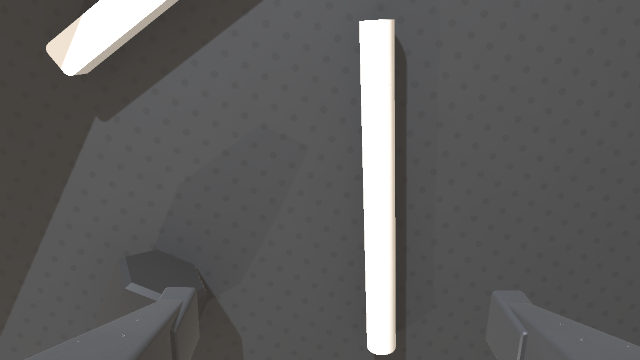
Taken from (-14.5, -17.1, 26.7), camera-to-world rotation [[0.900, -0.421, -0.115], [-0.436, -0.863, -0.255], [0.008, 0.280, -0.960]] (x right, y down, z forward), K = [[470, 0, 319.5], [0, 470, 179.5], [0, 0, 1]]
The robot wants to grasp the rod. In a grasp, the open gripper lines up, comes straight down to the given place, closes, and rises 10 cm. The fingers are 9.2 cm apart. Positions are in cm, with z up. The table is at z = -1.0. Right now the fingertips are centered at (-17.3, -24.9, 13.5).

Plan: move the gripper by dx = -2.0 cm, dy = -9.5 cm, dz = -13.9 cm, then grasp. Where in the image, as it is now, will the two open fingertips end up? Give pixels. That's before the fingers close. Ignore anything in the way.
(295, 322) and (435, 323)

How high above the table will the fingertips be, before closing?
0.6 cm

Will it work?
Yes.

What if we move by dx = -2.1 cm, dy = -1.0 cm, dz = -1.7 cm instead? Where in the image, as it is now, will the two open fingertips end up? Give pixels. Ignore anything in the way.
(173, 330) and (426, 333)

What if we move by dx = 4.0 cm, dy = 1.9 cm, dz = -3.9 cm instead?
(289, 173) and (533, 177)

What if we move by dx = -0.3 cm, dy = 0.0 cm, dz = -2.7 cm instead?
(207, 277) and (454, 279)

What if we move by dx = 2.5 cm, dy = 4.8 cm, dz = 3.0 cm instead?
(154, 172) and (563, 177)
